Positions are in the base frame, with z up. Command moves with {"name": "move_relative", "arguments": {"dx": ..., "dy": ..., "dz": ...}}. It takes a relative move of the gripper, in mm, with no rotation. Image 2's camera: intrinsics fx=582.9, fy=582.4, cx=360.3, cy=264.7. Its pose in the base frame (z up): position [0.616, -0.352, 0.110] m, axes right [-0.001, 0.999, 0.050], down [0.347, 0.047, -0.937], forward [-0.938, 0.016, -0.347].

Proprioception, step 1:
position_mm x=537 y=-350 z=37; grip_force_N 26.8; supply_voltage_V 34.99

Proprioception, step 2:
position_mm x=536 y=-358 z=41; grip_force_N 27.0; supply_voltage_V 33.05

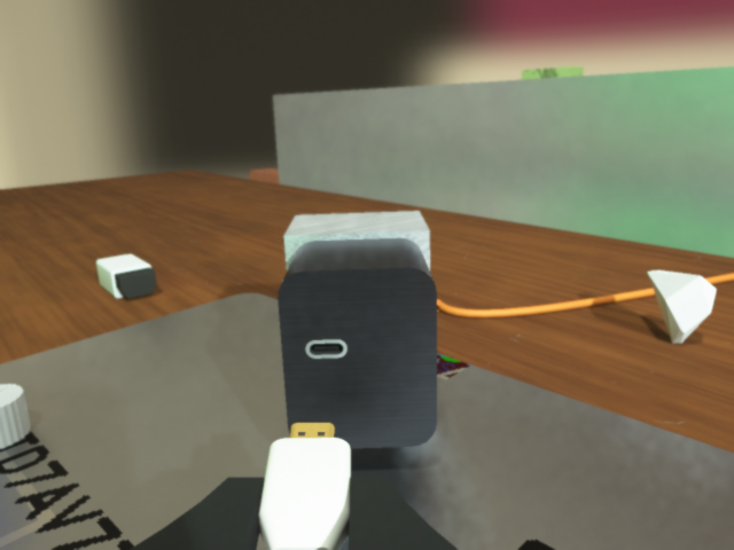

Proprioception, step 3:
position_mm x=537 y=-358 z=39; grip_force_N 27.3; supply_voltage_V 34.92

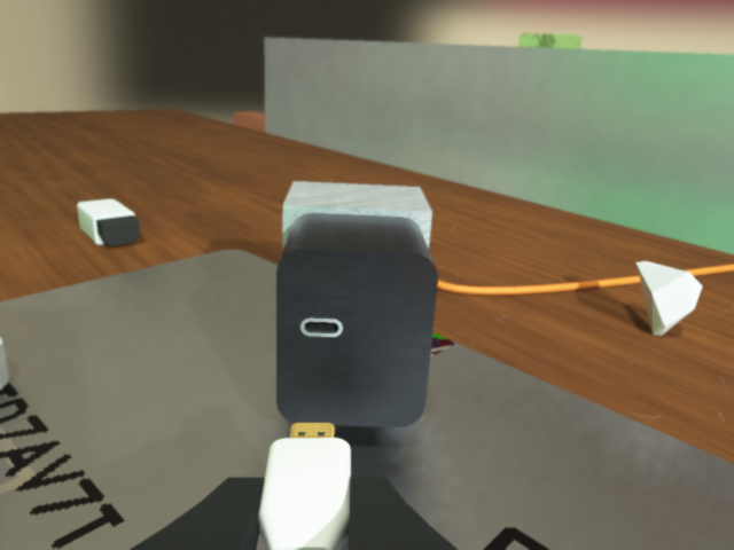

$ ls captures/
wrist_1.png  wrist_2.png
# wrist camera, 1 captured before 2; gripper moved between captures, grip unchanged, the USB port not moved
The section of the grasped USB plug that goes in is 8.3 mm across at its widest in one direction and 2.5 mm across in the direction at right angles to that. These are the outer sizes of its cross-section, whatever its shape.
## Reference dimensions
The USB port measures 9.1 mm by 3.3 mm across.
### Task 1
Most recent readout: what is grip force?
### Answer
27.3 N
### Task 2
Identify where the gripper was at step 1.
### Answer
x=537 y=-350 z=37
